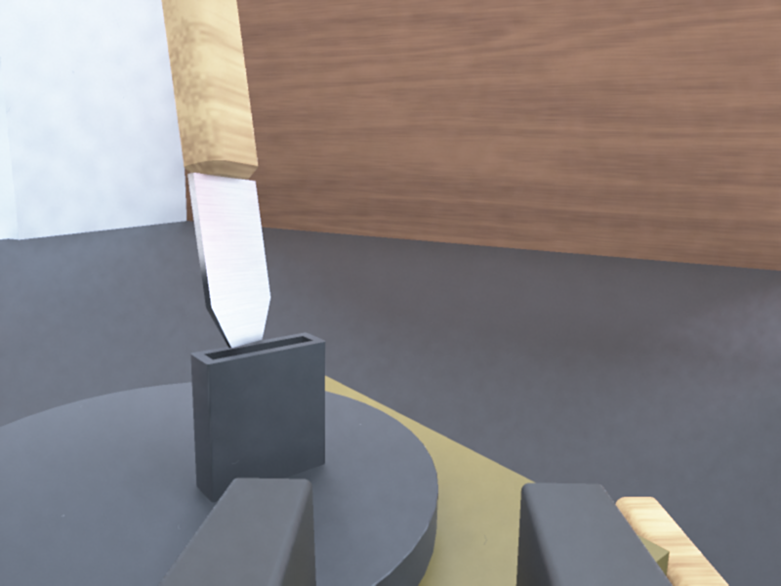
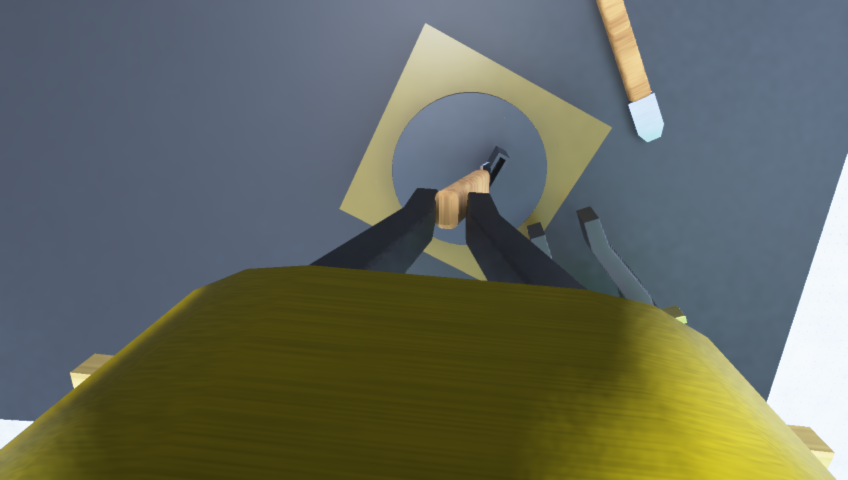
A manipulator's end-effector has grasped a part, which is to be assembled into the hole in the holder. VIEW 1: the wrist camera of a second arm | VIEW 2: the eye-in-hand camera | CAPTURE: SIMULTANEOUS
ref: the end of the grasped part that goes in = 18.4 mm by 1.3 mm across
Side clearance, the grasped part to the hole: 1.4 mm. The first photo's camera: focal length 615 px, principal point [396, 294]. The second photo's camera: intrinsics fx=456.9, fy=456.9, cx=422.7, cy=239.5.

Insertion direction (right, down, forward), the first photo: [-0.03, 0.98, 0.22]
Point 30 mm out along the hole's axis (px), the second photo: [497, 185]
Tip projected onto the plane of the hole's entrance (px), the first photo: [246, 347]
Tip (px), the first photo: [245, 343]
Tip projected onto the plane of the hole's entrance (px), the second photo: [489, 176]
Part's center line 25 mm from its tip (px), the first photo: [228, 213]
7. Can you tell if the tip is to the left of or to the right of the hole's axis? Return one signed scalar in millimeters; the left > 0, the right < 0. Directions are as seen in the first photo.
2.8
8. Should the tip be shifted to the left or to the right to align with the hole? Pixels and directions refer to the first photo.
Right
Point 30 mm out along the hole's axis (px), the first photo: [258, 189]
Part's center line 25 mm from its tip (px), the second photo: [483, 181]
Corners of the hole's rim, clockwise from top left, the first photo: [203, 354], [302, 335], [313, 340], [212, 359]
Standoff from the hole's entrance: 0.7 mm
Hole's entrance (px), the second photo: [494, 173]
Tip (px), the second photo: [490, 176]
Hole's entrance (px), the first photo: [261, 347]
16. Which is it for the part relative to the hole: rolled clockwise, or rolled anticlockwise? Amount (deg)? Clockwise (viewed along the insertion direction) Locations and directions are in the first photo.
28.6° anticlockwise
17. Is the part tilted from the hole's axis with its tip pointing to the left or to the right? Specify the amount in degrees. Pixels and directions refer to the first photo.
6.2° right
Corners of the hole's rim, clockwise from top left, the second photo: [500, 156], [506, 160], [488, 190], [482, 187]
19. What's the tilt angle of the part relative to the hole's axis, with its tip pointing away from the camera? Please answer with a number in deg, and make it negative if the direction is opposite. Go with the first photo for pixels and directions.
-11.5
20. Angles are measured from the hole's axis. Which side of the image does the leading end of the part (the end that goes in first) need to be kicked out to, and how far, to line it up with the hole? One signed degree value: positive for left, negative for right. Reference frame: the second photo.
11.8°
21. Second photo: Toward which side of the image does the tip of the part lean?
Right
